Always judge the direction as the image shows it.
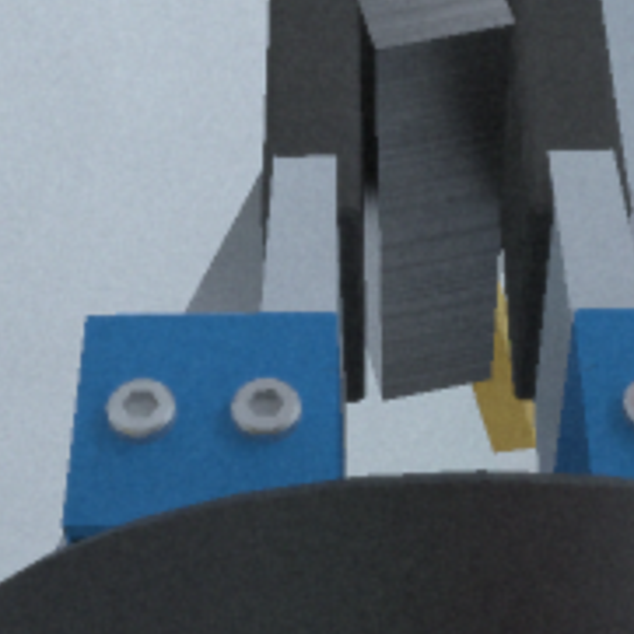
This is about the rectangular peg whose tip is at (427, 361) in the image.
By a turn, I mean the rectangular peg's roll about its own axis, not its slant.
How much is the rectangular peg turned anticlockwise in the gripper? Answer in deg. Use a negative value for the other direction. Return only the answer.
13

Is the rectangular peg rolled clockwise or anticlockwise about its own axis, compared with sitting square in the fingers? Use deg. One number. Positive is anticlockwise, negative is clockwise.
13

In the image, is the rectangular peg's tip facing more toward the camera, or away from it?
Away
